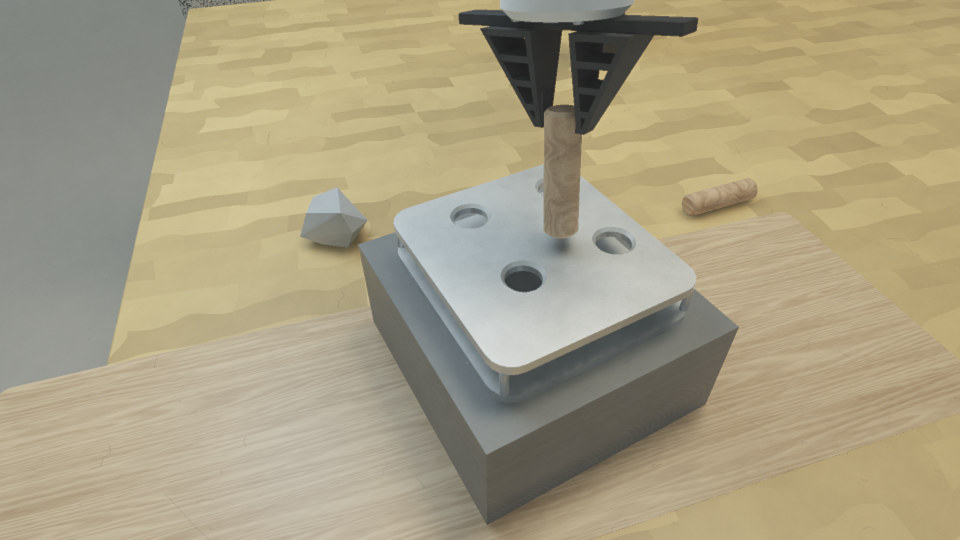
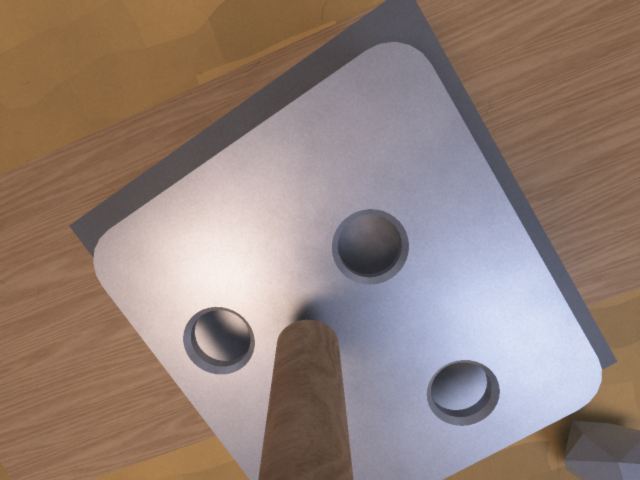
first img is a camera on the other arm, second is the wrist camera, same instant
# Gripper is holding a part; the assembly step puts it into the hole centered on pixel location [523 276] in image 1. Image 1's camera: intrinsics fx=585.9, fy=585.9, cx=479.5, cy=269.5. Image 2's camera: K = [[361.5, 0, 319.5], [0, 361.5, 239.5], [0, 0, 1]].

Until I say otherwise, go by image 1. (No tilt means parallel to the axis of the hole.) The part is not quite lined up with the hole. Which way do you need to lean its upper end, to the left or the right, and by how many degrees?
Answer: To the right, 4°

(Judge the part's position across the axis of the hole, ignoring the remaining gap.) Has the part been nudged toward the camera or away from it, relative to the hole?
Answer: Away from it

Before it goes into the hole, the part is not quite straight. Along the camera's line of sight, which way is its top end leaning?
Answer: Away from the camera

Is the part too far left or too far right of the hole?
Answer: right
